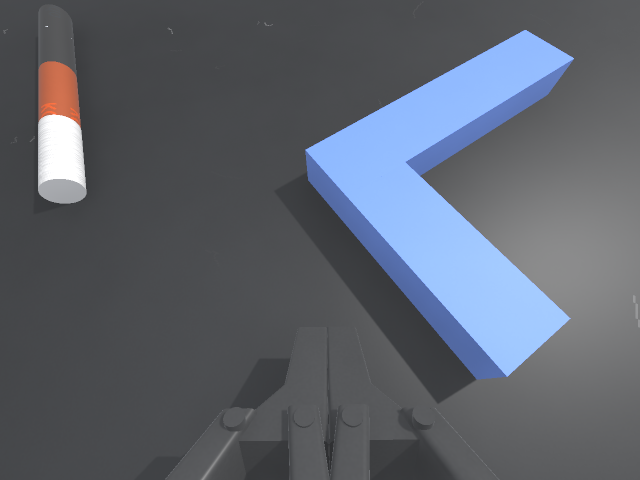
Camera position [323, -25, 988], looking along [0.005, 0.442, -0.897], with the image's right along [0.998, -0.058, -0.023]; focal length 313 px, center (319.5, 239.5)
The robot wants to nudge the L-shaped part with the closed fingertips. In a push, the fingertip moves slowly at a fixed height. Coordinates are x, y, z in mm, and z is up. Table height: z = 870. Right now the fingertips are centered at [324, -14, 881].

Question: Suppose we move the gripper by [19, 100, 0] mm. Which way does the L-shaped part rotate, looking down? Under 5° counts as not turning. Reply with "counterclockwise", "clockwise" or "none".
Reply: clockwise

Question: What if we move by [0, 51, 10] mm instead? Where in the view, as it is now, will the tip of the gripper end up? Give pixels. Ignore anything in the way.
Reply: [317, 202]

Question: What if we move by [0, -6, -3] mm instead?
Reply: [328, 373]

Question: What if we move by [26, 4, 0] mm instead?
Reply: [406, 334]
